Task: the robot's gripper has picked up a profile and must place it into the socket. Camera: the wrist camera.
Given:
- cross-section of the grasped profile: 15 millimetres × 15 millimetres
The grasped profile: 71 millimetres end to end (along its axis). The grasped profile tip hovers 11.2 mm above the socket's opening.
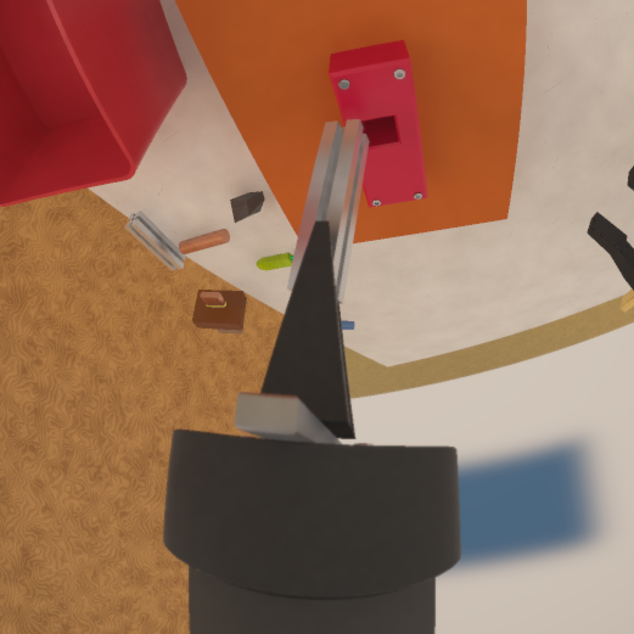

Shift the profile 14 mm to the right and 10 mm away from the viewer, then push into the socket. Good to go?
Not yet. Swing the profile's rear end 11° to the right and 14° toward the viewer, pivoting on its tip. Twist it 3° clockwise, as seen from its rear end. Then make that move, and slide it straight in.
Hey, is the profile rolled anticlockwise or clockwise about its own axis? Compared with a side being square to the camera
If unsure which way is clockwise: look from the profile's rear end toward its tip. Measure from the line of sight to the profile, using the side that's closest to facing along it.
Anticlockwise
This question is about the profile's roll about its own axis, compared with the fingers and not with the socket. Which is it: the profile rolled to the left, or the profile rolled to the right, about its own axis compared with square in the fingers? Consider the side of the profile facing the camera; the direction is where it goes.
Left
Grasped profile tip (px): (347, 131)
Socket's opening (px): (380, 133)
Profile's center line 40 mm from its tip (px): (330, 215)
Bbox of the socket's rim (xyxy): [360, 116, 399, 148]
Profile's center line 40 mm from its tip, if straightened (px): (348, 201)
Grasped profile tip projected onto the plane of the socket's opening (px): (347, 117)
